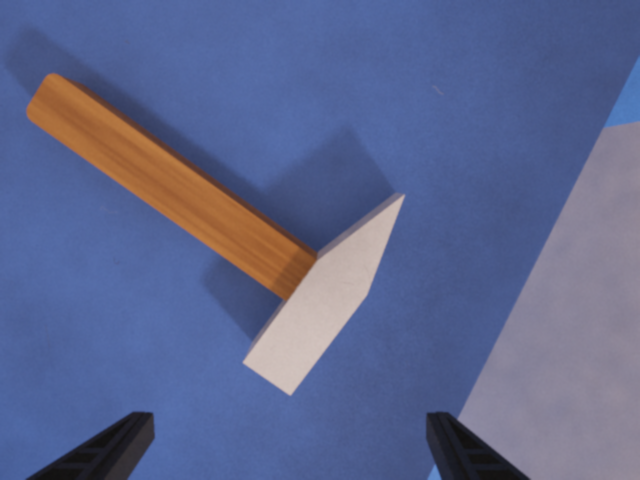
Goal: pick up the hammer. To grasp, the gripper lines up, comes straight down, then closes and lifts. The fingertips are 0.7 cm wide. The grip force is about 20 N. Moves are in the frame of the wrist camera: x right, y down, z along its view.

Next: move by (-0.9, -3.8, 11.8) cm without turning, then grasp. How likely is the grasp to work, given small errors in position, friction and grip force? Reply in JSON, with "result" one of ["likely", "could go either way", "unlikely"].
{"result": "unlikely"}

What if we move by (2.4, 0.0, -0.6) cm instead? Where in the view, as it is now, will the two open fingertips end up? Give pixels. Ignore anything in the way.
(245, 435) and (532, 435)

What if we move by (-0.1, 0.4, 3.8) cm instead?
(194, 390) and (397, 390)
